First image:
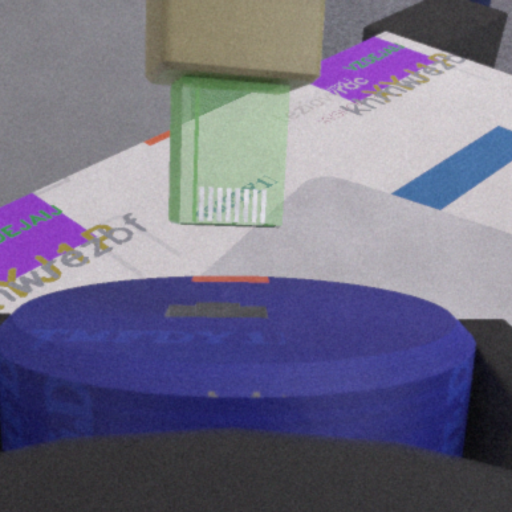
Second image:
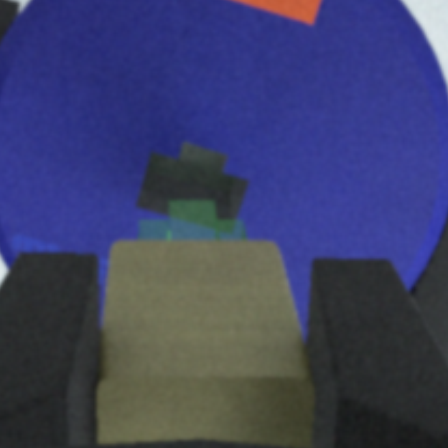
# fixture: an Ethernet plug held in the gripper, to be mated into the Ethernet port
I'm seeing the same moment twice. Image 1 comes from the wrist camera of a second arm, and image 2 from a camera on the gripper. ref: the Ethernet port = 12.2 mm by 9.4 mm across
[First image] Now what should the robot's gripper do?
Swing the Ethernet plug's rear end 3° towards the camera, pivoting on its tip. Roll it 16° clockwise, as seen from its rear end. Shift the Ethernet plug 0.8 mm left and 2.7 mm away from the camera. Then push it straight in.
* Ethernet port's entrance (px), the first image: x=217, y=311
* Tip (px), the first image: x=224, y=225
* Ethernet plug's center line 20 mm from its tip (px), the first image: x=231, y=32
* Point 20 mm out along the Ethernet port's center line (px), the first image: x=218, y=136
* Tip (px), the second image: x=190, y=247
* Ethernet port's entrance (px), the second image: x=192, y=193
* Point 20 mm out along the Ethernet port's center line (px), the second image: x=188, y=255
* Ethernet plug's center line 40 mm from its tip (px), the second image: x=202, y=405
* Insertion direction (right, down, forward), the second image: [0.01, -0.48, 0.88]
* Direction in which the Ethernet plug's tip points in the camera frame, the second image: [-0.03, -0.44, 0.90]
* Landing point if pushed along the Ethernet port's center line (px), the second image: x=192, y=215
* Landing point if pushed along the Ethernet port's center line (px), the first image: x=223, y=315
